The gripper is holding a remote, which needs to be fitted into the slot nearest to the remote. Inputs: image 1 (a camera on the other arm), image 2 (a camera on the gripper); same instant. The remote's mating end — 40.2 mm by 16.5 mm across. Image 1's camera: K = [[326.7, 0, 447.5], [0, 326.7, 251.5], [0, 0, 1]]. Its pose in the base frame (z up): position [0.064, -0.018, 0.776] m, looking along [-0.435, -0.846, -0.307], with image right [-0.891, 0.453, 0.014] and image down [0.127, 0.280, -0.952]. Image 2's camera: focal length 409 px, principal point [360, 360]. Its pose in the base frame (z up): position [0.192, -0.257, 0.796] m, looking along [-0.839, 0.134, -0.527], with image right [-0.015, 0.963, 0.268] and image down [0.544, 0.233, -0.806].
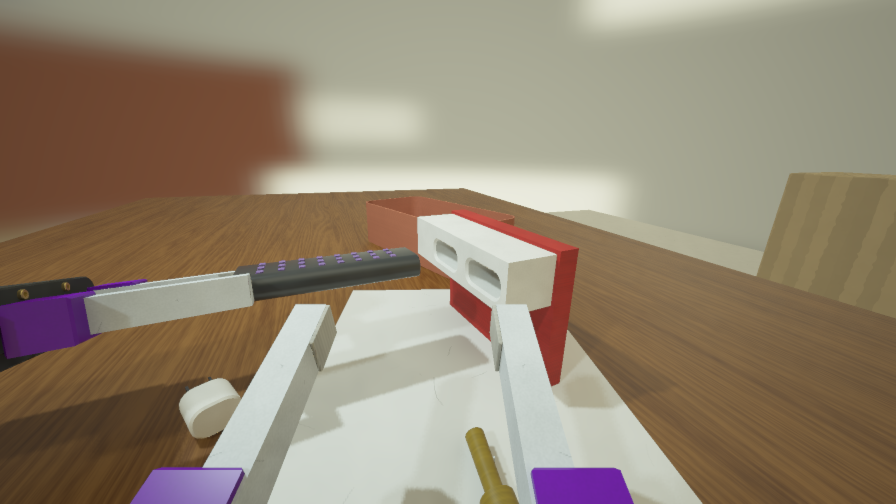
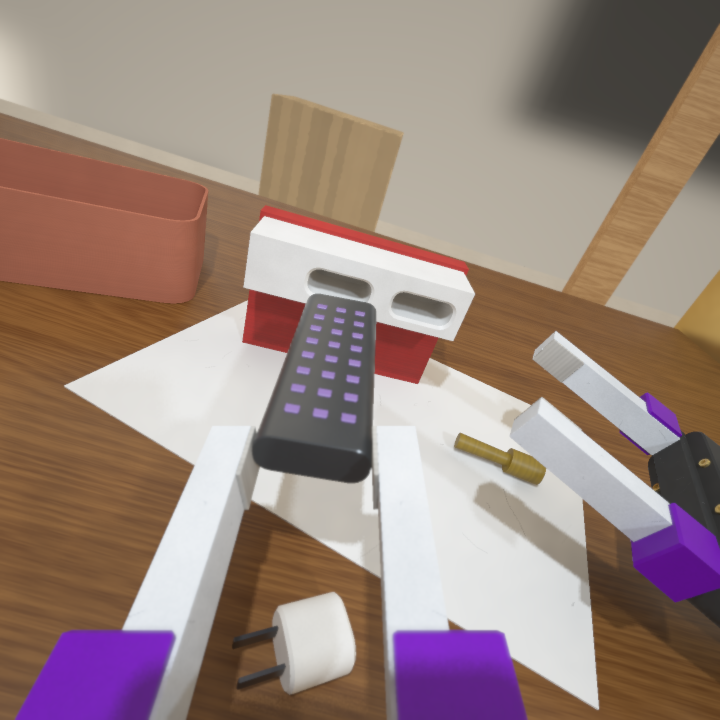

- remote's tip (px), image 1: [411, 260]
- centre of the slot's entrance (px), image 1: [444, 254]
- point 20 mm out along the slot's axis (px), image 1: [422, 258]
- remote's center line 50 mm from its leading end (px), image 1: [344, 269]
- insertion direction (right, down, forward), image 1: [0.89, -0.13, 0.44]
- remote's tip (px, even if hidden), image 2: [341, 310]
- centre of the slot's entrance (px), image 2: [339, 288]
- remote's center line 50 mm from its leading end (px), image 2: [332, 357]
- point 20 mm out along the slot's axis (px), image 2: [337, 302]
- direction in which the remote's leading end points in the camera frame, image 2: [0.05, -0.54, 0.84]
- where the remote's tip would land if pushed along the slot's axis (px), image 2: [343, 289]
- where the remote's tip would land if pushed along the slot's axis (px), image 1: [446, 255]
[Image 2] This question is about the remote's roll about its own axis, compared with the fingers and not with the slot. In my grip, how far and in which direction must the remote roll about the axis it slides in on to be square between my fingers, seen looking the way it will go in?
10° counterclockwise
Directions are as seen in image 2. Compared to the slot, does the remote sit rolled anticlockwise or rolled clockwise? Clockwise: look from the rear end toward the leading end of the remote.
anticlockwise
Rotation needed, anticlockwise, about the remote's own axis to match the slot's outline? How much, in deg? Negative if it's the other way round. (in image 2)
-5
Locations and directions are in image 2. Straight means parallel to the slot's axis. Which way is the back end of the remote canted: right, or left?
It's canted left.
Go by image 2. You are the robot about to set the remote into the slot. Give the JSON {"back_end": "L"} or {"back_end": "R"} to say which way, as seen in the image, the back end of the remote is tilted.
{"back_end": "L"}
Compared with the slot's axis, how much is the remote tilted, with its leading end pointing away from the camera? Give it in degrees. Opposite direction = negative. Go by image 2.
0
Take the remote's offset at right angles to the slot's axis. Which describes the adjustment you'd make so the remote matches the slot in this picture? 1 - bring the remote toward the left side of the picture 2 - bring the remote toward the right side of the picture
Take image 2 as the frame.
1
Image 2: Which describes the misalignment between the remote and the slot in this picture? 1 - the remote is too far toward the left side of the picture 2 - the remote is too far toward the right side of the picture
2
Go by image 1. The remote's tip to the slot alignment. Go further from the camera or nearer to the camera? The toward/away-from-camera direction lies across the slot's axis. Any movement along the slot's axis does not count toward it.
further
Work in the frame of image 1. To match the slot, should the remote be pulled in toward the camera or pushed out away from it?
Pushed out
